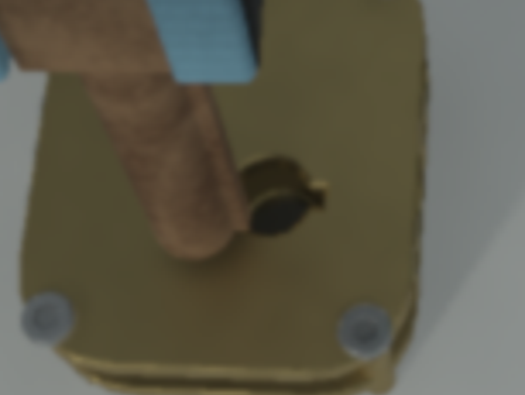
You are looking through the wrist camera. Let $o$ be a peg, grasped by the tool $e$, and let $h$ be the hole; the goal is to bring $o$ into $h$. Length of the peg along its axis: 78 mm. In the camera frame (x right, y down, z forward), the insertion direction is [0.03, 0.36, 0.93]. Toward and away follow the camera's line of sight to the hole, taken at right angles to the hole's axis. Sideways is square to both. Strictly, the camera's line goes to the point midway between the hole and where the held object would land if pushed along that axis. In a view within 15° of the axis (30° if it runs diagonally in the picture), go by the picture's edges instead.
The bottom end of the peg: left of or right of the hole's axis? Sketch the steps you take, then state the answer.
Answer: Bottom at (195,220), hole at (269,194)
Gap along the axis ≈ 2.6 mm
Pushed straight in, it lands at (198,227)
Its miss has a component of 77.7 px left
Scale that way ≈ 7.79 px/mm
Offset = 77.7 / 7.79 = 10.0 mm
Answer: Left
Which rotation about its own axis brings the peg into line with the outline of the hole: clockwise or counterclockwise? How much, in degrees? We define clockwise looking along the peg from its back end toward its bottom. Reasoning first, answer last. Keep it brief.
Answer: Across its bottom, its midline runs from (147,220) to (242,220)
Matched to the hole, that would run from (147,218) to (242,222)
So it's rolled about 3° counterclockwise
Answer: Clockwise, 3°
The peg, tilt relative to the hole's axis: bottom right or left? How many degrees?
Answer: Left, 3°
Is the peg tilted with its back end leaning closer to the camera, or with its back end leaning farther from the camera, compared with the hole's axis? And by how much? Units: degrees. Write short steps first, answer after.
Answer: Bottom at (195,220)
50 mm back along its center line: (118,29)
If it were straight, that would be at (102,52)
The difference has a component of 14.8 px farther from the camera
At about 9.12 px/mm, that's 14.8 / 9.12 = 1.6 mm
Its back end leans asin(1.6 / 50) = 2° that way, so its bottom points closer to the camera
Answer: Farther, 2°
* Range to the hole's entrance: 19.8 cm
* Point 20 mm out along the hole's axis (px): (246,136)
